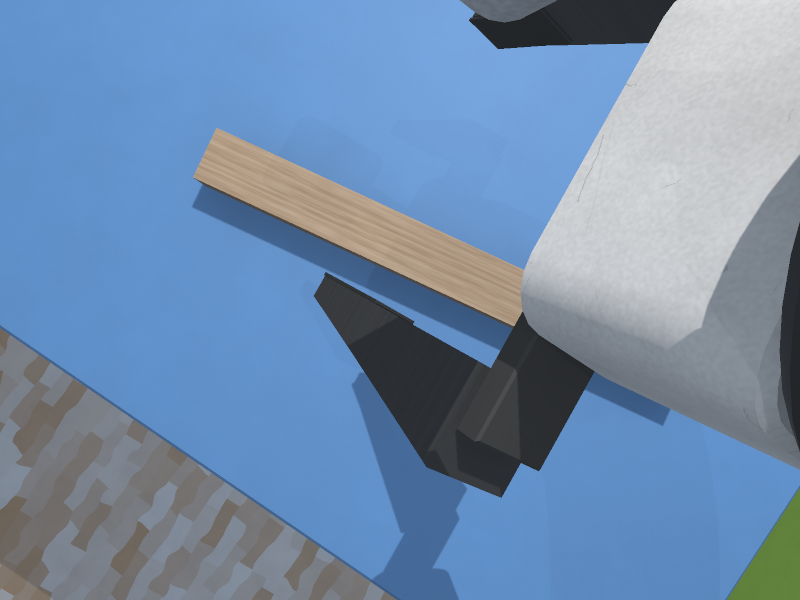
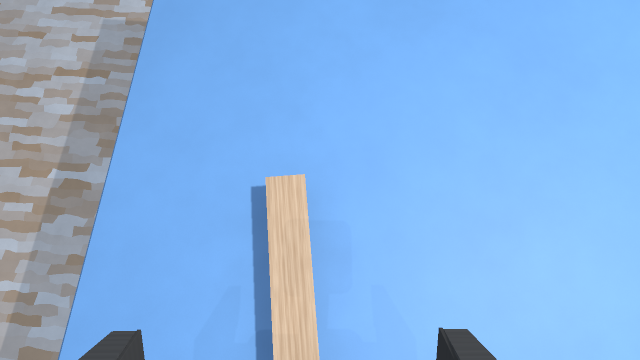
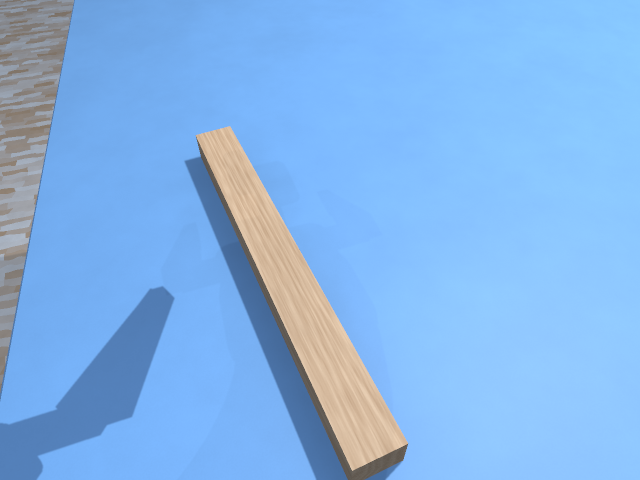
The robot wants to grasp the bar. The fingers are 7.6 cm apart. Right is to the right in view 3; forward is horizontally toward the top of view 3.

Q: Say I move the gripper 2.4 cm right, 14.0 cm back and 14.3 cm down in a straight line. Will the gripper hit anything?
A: No
